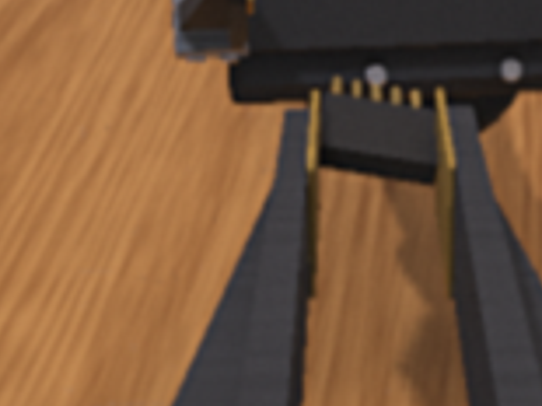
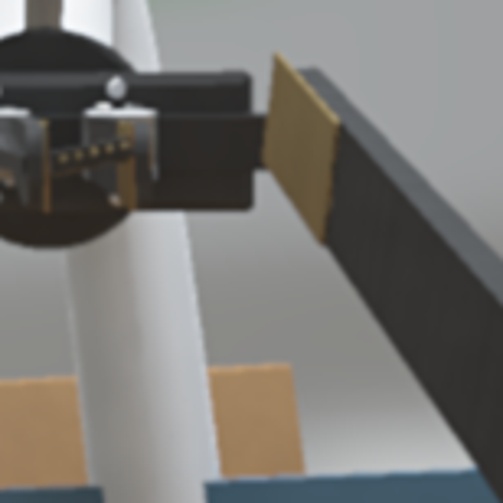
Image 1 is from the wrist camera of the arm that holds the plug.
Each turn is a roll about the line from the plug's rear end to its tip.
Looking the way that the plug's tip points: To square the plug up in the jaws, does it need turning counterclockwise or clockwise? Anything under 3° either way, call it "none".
counterclockwise
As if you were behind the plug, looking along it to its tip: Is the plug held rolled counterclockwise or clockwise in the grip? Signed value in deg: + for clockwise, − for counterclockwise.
11.3
